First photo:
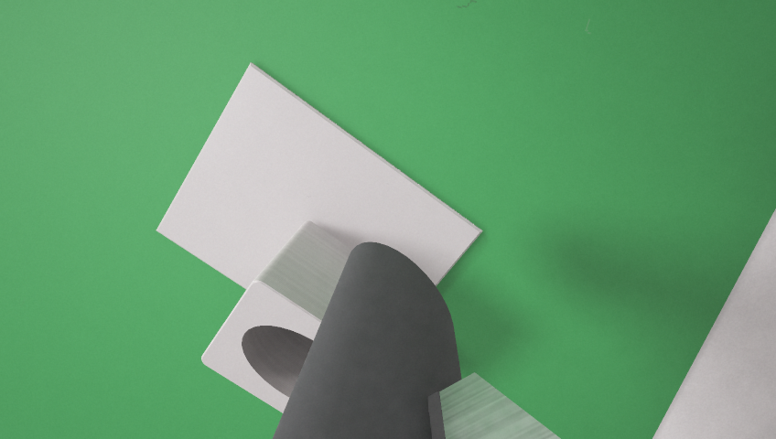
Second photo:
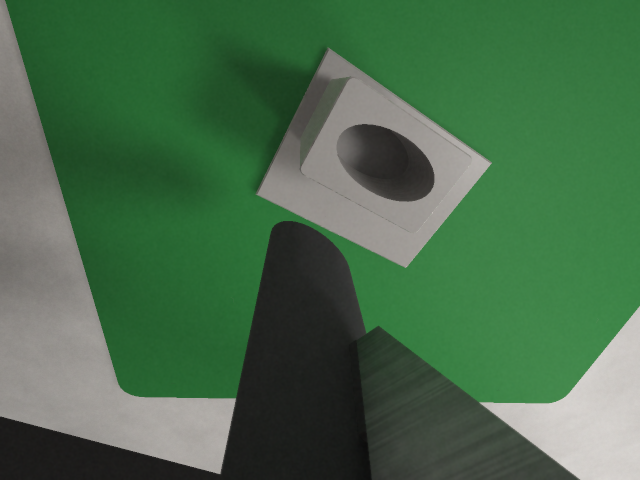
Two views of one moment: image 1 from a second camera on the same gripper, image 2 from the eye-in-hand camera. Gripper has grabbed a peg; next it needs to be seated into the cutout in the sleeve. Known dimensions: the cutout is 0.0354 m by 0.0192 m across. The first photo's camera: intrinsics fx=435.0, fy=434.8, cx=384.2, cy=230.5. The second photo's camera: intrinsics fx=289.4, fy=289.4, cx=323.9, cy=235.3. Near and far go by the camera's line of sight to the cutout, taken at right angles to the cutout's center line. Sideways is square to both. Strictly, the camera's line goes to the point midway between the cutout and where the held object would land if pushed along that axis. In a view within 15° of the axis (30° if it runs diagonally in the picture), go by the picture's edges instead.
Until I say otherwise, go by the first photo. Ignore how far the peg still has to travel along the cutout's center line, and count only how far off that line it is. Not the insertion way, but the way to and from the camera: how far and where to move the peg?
31 mm farther from the camera

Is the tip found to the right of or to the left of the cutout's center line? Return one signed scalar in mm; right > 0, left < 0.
19

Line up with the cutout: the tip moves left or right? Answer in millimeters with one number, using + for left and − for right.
19

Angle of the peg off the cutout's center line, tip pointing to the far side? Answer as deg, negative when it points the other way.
0.0

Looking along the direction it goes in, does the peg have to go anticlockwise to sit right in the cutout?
Yes
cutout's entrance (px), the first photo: (301, 369)
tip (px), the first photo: (401, 303)
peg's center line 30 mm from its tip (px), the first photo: (395, 390)
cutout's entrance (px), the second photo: (387, 165)
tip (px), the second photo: (312, 258)
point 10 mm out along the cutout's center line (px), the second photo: (396, 174)
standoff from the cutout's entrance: 9 mm
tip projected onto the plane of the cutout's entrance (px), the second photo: (311, 245)
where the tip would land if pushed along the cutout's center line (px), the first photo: (402, 286)
